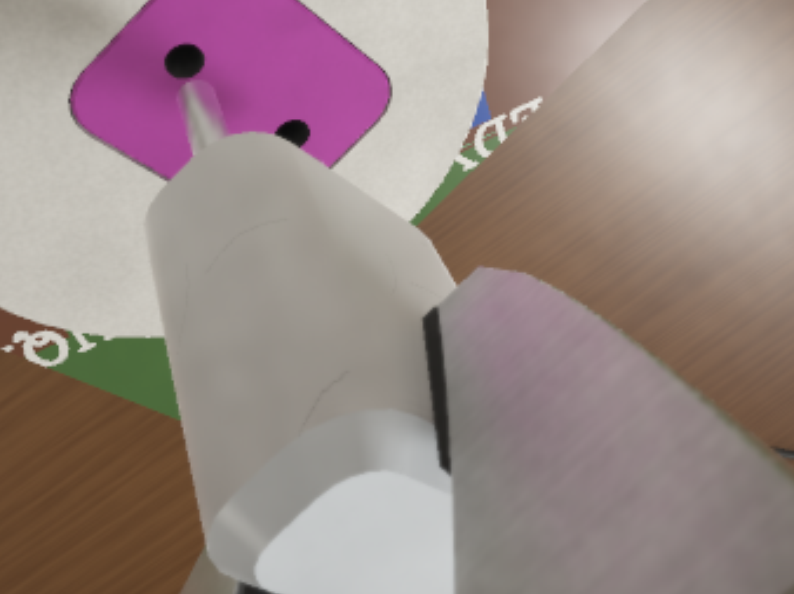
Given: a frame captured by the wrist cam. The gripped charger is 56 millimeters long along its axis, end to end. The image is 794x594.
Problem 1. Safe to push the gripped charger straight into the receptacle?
Yes. It's lined up and straight, so slide it straight in.
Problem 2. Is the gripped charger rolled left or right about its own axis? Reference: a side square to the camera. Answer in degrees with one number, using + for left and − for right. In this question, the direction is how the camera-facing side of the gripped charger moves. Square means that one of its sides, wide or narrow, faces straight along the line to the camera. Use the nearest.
+28
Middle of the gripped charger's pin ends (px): (253,133)
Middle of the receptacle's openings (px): (240,99)
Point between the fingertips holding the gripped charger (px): (368,403)
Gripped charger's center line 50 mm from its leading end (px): (401,496)
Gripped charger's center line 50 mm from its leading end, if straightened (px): (403,492)
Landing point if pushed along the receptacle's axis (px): (240,100)
